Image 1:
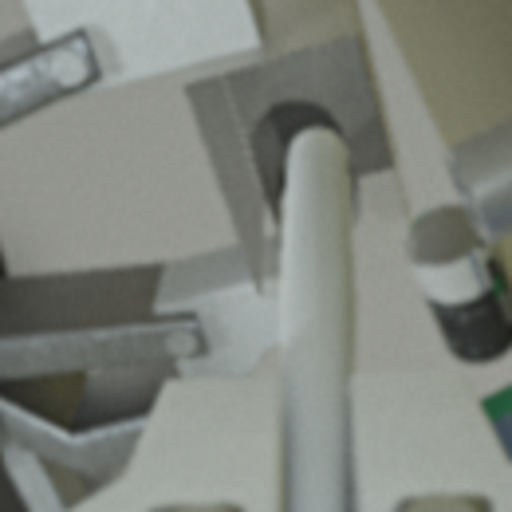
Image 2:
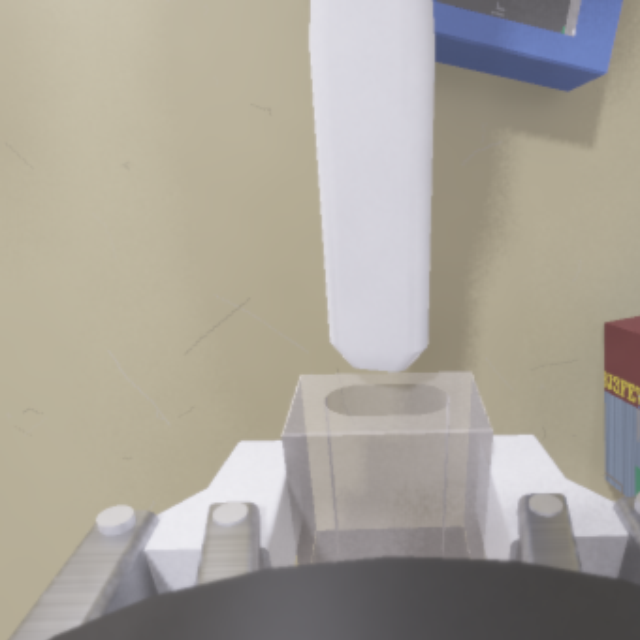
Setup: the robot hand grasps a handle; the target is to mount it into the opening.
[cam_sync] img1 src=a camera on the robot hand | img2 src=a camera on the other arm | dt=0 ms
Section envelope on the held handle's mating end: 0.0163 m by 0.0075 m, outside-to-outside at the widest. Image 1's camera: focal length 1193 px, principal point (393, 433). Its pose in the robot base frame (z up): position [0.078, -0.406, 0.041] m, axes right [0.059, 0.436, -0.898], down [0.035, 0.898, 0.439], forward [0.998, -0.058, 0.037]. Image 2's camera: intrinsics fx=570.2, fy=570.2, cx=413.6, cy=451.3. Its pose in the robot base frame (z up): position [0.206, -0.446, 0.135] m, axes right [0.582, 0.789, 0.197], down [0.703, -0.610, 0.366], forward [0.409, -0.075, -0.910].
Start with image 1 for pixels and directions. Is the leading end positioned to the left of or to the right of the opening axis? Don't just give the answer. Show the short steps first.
Leading end at (319, 178), opening at (306, 176)
Gap along the axis ≈ 5.4 mm
Pushed straight in, it lands at (318, 164)
Its miss has a component of 12.4 px to the right
Scale that way ≈ 7.44 px/mm
Offset = 12.4 / 7.44 = 1.7 mm
=> right
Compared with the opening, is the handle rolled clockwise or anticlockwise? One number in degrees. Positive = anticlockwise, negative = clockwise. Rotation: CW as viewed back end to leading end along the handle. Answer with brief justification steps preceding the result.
Across its leading end, its midline runs from (302, 179) to (337, 178)
Matched to the opening, that would run from (303, 183) to (336, 174)
So it's rolled about 15° clockwise
=> -15
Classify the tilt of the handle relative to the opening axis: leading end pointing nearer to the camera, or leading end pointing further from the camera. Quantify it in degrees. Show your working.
If it were straight, the handle would be seen about 21° from end-on
It's seen about 22° from end-on
Its back end leans 22 - 21 = 1° further from the camera, so its leading end points nearer to the camera
=> nearer, 1°
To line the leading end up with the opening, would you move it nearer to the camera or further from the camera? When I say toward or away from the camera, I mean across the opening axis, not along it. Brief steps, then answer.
Image 1: leading end at (319, 178), opening at (306, 176)
Image 2: leading end at (379, 364), opening at (387, 399)
Let g be the gap along the axis, d the offset away from image 1's camera, and s the offset to the right in image 1
s ≈ 1.7 mm
In image 1 it looks 0.3 mm out along the axis: 0.35 g + 0.94 d - 0.01 s = 0.3
In image 2 it looks 5.8 mm out along the axis: 0.91 g - 0.11 d + 0.41 s = 5.8
Solving: g = 5.4 mm, d = -1.7 mm
=> further
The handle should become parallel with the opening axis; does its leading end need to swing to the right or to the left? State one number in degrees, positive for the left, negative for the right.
1
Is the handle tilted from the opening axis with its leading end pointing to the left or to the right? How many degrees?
right, 1°
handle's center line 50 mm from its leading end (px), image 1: (318, 375)
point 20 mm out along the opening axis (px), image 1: (308, 236)
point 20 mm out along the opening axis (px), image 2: (384, 279)
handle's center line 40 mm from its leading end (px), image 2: (372, 81)
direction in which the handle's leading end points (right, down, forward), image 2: [-0.01, 0.85, 0.52]
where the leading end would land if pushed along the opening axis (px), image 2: (380, 394)
